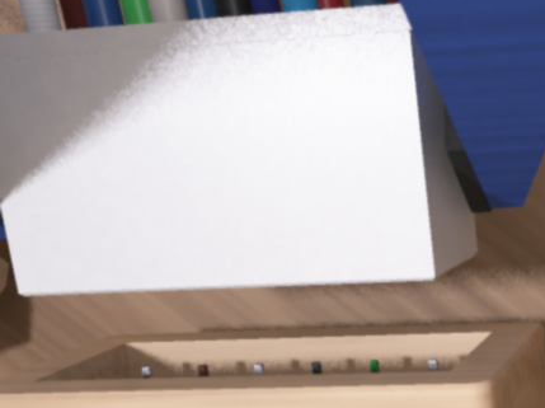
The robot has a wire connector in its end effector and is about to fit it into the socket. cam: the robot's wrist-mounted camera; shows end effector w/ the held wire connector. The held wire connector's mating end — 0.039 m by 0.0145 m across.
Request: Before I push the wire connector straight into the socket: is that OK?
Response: Yes. It's lined up and straight, so slide it straight in.
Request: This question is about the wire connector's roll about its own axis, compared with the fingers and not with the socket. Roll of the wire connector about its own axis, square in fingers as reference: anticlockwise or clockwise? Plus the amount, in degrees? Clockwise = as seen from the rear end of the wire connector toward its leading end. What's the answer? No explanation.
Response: 8 degrees clockwise
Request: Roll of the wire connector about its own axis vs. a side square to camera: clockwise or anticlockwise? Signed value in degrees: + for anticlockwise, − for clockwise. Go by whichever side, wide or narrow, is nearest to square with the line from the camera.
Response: -26
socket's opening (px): (272, 355)
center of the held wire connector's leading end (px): (257, 275)
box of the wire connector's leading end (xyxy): [19, 255, 478, 296]
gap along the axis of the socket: 7.9 mm
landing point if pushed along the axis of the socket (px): (269, 356)
